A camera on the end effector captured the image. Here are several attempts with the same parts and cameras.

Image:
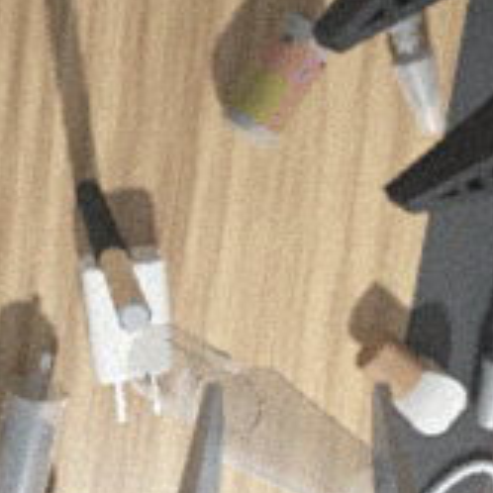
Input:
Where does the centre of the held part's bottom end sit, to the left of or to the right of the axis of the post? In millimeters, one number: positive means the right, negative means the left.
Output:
1
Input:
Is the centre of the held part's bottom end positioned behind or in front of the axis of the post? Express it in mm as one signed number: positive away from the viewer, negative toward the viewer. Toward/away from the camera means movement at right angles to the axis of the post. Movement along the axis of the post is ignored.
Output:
1

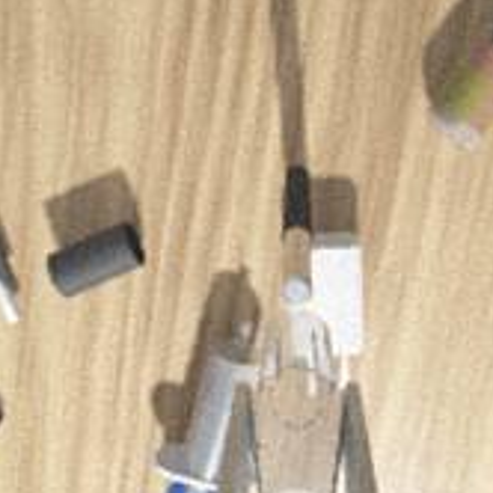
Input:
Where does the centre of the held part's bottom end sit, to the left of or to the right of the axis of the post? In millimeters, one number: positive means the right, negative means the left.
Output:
0
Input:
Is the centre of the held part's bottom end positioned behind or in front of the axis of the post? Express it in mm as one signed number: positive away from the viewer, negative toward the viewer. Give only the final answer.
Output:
0

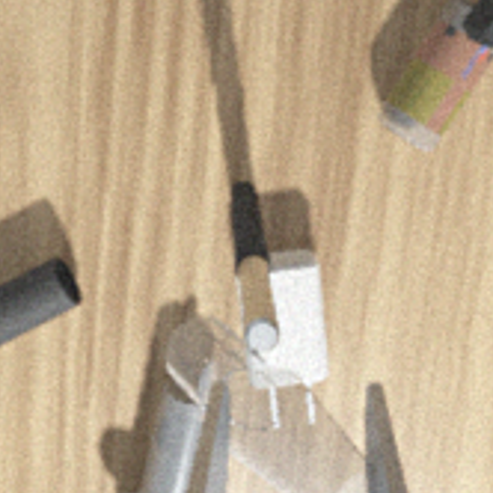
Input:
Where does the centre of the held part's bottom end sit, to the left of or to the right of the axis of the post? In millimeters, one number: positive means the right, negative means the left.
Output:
-13
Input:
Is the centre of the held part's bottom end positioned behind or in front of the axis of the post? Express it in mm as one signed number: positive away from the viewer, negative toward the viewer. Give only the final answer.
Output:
1

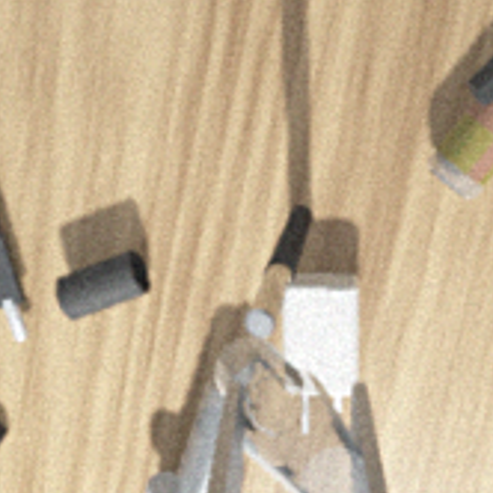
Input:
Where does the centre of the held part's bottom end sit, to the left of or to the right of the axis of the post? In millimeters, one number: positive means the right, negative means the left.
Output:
1
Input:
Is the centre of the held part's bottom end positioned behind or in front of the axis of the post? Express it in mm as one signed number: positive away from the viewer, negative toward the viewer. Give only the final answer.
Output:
-2

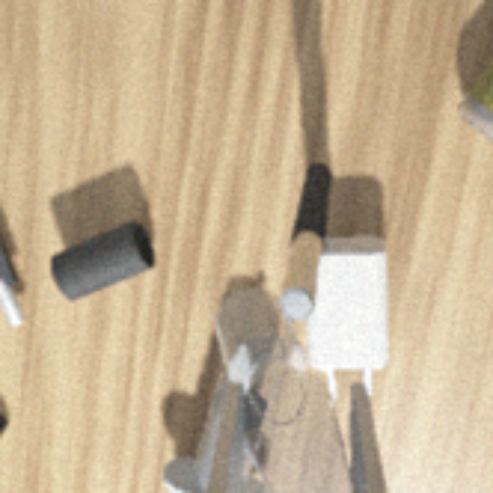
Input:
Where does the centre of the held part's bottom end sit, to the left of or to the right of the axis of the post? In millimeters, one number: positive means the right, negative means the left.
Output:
-9
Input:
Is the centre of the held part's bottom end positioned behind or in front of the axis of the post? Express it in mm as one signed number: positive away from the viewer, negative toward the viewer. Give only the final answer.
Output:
2

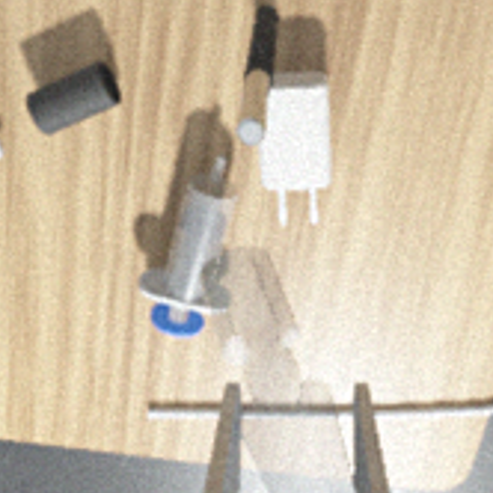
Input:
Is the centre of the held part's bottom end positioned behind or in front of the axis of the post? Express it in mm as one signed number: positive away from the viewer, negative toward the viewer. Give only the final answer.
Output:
4

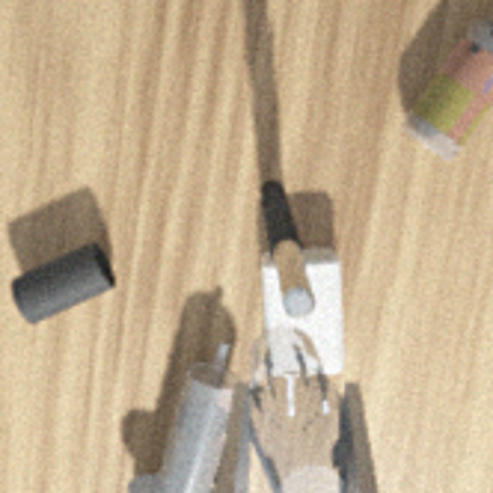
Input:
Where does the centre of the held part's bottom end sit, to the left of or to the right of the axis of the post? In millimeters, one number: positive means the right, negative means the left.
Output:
-6
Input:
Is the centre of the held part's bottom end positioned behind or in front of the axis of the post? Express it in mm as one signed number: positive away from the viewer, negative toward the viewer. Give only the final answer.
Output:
4

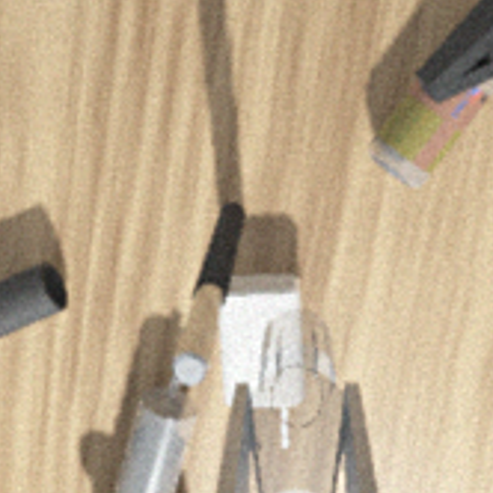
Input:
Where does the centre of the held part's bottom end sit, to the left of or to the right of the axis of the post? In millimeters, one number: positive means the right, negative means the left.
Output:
21
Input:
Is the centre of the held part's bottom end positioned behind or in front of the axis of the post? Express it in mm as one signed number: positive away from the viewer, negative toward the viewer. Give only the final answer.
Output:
-10
